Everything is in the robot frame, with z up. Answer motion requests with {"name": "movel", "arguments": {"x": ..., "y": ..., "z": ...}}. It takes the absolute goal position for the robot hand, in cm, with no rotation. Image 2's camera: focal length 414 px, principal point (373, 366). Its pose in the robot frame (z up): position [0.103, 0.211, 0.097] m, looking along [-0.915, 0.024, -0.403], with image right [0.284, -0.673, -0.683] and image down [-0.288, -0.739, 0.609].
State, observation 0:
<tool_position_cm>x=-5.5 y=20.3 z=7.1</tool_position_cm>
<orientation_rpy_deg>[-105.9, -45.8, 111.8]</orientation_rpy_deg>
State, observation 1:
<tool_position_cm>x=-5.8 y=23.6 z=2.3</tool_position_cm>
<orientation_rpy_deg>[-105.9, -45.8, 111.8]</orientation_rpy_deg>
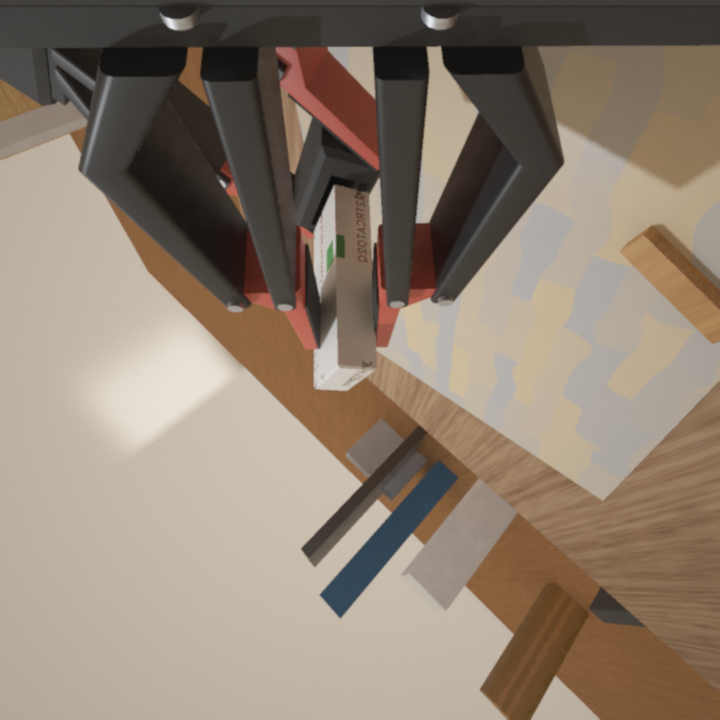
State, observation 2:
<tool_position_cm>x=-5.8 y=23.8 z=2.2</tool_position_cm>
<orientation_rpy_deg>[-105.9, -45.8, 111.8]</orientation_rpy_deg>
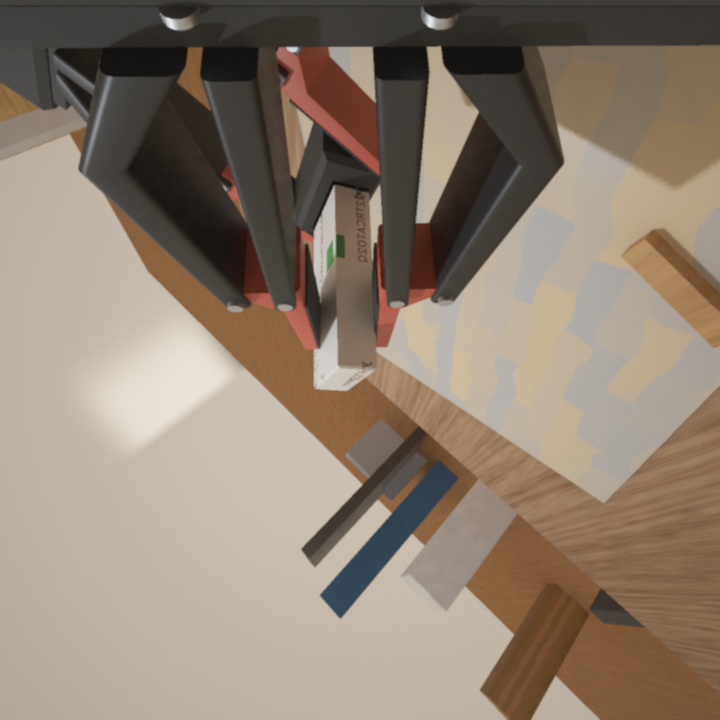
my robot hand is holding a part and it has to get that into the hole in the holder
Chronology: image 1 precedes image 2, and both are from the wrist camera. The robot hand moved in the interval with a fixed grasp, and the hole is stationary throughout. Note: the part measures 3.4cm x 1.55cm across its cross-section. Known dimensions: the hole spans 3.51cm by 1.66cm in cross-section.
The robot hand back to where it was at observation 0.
{"name": "movel", "arguments": {"x": -5.5, "y": 20.3, "z": 7.1}}
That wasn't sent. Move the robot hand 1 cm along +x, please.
{"name": "movel", "arguments": {"x": -4.8, "y": 23.8, "z": 2.2}}
